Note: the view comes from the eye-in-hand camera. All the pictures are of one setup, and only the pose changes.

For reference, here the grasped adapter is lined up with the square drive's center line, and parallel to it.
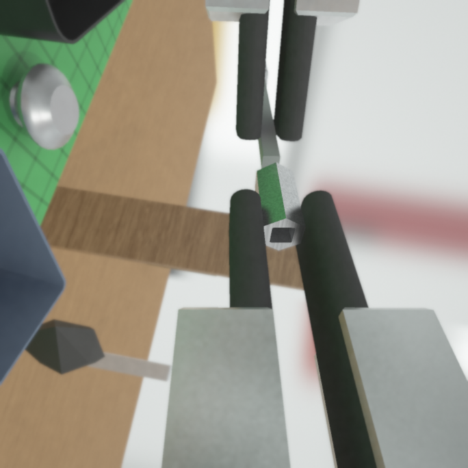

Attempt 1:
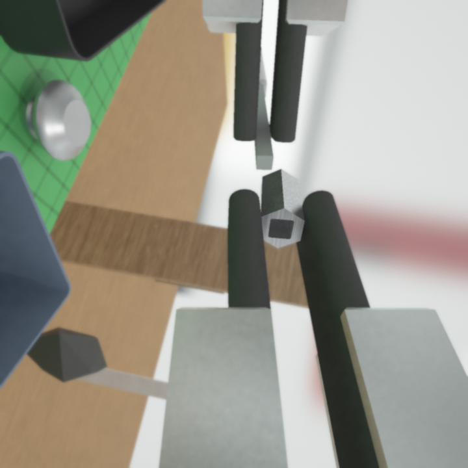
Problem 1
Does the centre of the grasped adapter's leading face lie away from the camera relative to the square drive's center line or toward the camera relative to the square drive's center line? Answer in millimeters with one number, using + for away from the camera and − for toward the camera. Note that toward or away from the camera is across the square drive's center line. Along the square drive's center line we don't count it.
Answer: 2.0
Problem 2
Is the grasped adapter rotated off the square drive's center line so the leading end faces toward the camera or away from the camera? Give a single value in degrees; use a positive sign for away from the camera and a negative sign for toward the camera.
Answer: 10
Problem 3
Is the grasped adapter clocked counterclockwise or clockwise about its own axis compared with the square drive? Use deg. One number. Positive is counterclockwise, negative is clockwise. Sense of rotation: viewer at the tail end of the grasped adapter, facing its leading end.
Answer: -1
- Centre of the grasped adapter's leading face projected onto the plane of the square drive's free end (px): [275, 166]
